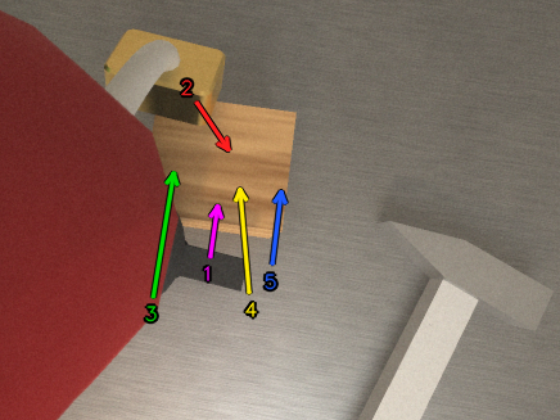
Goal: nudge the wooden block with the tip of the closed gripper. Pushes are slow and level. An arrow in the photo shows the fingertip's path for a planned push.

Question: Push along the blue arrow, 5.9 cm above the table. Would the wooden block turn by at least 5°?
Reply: Yes.
